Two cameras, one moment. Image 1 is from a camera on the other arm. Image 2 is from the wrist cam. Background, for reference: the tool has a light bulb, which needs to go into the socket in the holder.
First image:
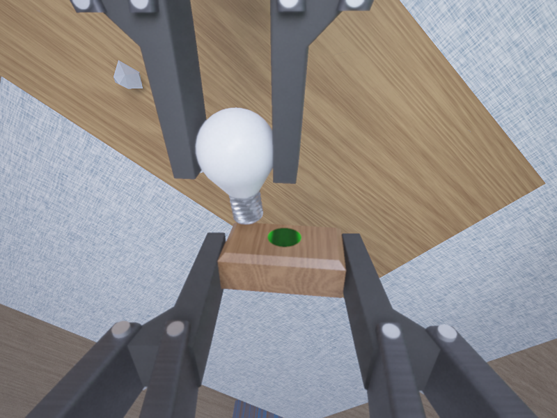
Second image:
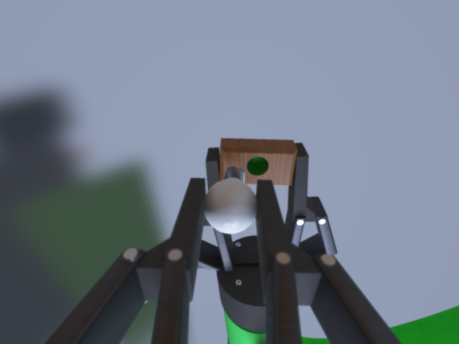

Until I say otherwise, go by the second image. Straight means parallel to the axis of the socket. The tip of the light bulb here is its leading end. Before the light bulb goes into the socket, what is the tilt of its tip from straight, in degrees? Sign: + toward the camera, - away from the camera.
+4.9°

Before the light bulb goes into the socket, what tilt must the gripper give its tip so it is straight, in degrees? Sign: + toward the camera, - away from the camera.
-4.9°

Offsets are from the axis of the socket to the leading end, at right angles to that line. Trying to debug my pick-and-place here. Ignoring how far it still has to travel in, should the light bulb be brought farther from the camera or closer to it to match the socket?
Farther

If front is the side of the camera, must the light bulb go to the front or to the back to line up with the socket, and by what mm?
To the back, 1 mm.

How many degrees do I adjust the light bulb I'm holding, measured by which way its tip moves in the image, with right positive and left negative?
-4.7°

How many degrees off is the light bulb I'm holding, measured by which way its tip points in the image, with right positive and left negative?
4.7°

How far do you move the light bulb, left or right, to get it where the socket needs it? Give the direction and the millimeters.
14 mm right

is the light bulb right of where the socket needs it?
no

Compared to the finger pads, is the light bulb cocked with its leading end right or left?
Right
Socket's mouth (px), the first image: (284, 237)
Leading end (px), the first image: (248, 215)
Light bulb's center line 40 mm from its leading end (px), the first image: (230, 113)
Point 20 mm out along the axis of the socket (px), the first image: (284, 192)
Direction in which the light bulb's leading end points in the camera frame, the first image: [0.08, 0.82, 0.57]
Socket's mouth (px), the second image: (257, 166)
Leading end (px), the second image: (234, 173)
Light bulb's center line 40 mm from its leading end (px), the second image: (228, 224)
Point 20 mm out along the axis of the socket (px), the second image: (260, 184)
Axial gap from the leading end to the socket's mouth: 9 mm
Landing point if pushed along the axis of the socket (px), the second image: (234, 166)
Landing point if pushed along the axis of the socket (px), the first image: (249, 235)

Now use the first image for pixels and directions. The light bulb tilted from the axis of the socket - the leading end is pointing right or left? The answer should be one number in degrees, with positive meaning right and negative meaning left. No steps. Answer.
+4.9

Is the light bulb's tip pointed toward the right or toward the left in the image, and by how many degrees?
Toward the right, 4.9°
